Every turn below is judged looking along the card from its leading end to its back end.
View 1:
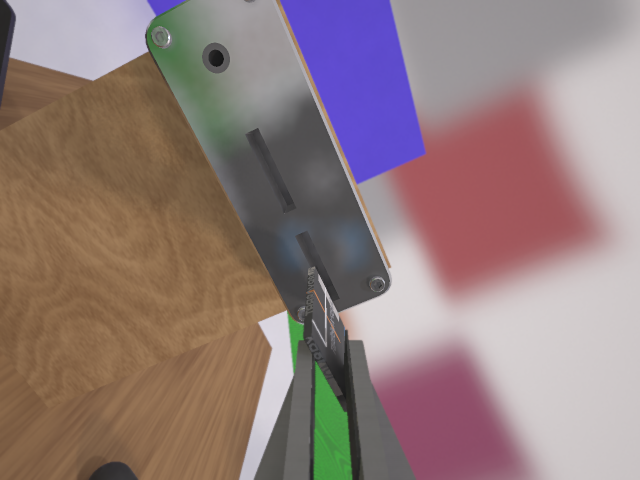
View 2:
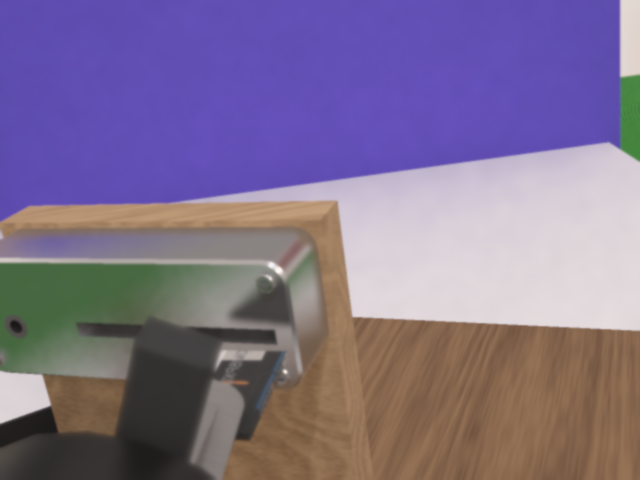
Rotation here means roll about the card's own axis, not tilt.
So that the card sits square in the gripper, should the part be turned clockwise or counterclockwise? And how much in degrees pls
counterclockwise, 23.4°
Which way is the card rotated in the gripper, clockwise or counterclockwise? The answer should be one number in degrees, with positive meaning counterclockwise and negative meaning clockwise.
-23.4
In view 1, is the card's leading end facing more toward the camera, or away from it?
away
